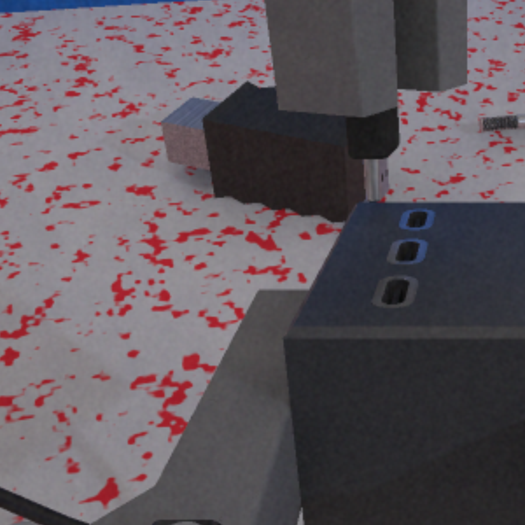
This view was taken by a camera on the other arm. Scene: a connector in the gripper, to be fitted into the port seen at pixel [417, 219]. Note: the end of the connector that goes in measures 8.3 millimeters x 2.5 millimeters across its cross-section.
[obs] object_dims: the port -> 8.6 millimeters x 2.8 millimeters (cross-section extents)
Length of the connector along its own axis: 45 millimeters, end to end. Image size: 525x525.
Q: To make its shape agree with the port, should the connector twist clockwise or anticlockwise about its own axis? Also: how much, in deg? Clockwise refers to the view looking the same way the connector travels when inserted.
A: 4° anticlockwise
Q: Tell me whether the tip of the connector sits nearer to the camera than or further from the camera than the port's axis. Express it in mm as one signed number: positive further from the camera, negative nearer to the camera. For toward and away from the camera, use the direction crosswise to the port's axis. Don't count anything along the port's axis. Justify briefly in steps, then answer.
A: Tip at (378, 196), port at (417, 219)
Gap along the axis ≈ 1.6 mm
Pushed straight in, it lands at (378, 205)
Its miss has a component of 15.2 px further from the camera
Scale that way ≈ 1.81 px/mm
Offset = 15.2 / 1.81 = 8.4 mm
Final answer: 8.4
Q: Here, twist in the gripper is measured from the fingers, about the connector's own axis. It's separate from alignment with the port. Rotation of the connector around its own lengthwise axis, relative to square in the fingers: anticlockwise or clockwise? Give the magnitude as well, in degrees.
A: 19° anticlockwise
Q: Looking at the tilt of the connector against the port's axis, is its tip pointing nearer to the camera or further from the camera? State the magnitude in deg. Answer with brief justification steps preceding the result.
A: If it were straight, the connector would be seen about 75° from end-on
It's seen about 77° from end-on
Its back end leans 77 - 75 = 2° further from the camera, so its tip points nearer to the camera
Final answer: 2° nearer
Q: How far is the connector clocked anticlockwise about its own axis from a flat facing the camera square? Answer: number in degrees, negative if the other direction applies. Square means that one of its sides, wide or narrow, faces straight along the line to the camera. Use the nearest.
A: -13
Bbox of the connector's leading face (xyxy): [366, 190, 389, 202]
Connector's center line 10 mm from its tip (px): (373, 132)
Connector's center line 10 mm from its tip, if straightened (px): (374, 132)
